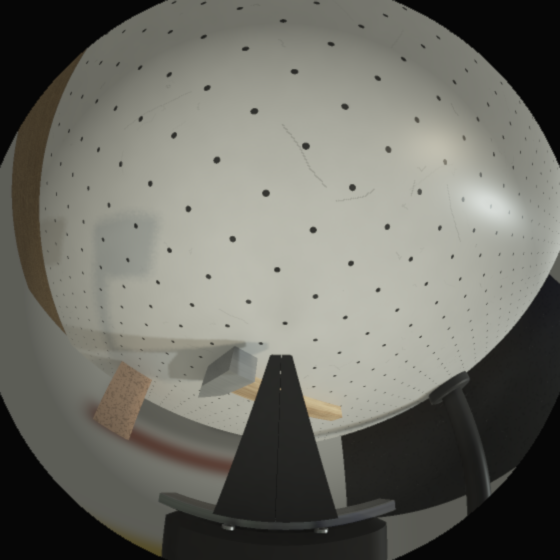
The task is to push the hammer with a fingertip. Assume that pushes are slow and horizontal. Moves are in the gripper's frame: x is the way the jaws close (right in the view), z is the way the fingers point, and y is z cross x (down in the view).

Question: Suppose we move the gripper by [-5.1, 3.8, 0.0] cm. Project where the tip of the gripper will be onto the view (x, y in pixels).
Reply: [218, 378]

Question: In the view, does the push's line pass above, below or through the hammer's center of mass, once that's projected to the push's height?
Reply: Above it

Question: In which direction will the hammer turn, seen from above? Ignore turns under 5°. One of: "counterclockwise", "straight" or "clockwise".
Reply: counterclockwise
